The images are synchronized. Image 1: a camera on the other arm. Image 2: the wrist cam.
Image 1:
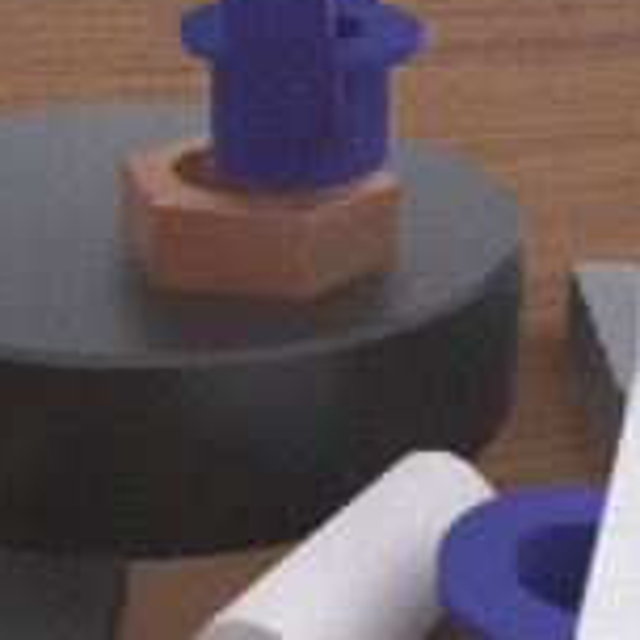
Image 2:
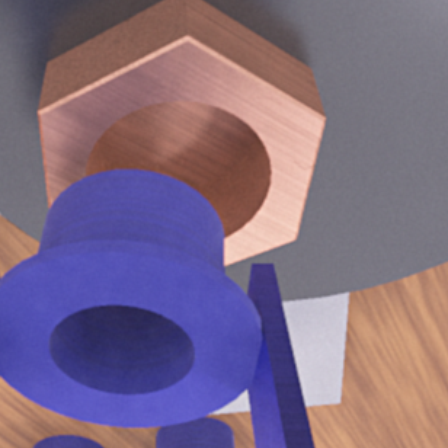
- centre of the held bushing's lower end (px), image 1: (298, 155)
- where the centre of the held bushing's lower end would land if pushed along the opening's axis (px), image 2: (134, 220)
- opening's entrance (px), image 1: (259, 168)

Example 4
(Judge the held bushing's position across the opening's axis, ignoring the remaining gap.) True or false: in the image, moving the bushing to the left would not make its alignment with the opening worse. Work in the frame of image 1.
True

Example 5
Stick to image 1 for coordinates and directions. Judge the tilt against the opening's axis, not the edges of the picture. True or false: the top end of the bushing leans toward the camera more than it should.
True
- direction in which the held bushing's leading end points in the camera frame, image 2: [0.05, -0.75, 0.66]
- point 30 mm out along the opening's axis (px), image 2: (184, 346)

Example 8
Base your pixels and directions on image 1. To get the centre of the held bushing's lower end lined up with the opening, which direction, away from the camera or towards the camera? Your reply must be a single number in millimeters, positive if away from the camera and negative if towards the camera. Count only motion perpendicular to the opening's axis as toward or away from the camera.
7.7

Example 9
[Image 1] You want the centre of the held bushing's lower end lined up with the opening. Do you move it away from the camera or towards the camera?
away
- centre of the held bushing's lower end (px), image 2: (134, 242)
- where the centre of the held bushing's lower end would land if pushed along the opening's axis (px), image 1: (297, 185)
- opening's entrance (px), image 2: (178, 182)
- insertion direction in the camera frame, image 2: [0.00, -0.75, 0.66]
